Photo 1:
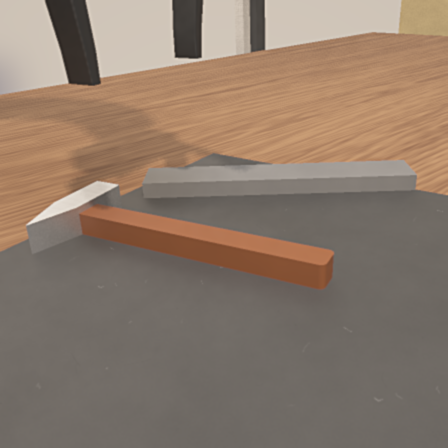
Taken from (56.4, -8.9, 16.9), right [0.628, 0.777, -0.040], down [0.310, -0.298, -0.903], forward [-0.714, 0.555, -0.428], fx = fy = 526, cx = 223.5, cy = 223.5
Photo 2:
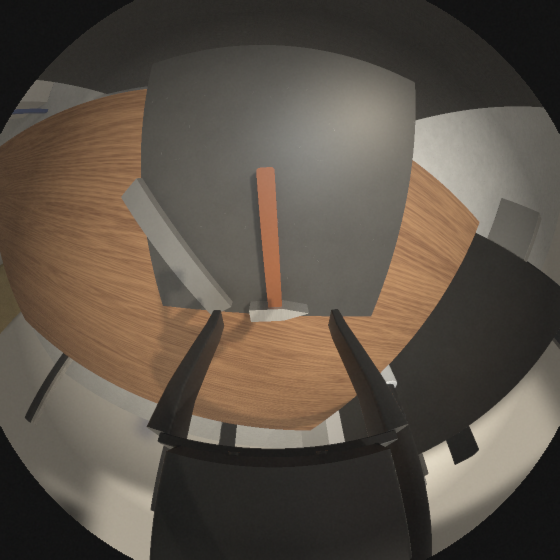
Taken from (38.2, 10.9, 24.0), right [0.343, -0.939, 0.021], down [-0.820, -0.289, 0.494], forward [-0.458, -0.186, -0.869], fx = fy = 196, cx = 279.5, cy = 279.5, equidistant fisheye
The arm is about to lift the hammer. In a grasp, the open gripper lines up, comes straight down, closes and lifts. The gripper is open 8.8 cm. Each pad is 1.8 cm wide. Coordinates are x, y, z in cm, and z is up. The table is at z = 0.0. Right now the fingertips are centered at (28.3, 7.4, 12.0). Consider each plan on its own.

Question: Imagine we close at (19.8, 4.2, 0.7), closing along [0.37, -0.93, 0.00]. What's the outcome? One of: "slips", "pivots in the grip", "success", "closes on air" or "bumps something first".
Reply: slips

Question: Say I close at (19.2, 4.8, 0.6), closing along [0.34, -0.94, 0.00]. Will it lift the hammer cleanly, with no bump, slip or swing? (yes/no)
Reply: no

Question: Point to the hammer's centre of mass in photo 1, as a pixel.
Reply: (93, 215)

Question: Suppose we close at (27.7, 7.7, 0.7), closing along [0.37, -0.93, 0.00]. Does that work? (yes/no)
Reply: yes

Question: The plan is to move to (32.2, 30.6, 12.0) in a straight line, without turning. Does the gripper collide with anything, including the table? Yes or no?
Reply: No
